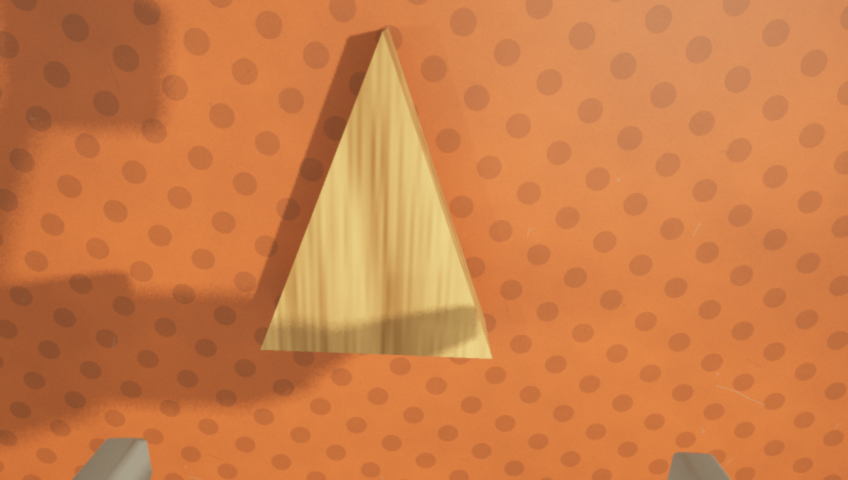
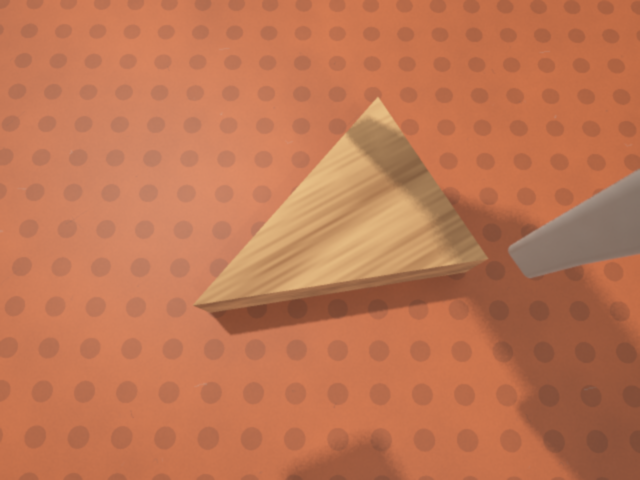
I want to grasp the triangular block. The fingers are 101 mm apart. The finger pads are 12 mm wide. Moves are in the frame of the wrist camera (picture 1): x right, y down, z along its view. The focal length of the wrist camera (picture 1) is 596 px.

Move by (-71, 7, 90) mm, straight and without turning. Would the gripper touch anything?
No.
